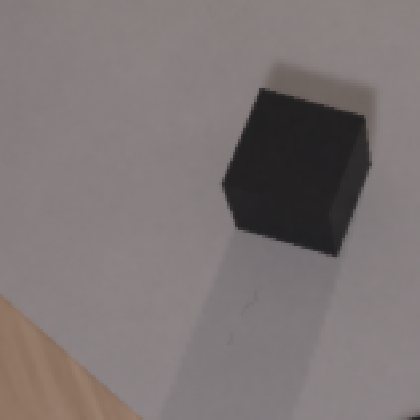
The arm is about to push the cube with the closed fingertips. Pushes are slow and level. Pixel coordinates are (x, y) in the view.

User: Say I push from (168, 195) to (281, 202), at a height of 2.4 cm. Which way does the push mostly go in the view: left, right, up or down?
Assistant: right

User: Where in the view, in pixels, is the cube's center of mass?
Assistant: (299, 173)

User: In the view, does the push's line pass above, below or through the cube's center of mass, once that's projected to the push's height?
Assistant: Below it

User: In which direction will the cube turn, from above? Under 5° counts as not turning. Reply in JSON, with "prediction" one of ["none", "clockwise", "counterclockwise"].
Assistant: {"prediction": "counterclockwise"}
